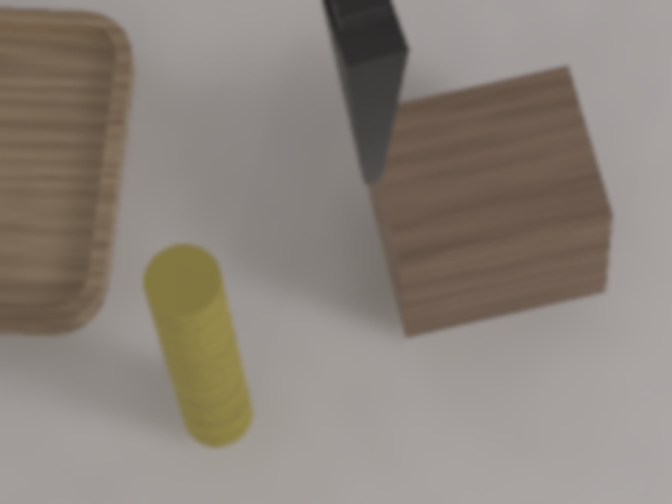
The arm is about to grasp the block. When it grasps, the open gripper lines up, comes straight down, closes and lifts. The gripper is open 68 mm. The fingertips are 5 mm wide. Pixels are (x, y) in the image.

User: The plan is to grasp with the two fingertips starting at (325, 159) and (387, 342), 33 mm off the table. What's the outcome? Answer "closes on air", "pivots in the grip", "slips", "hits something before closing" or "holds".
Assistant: closes on air
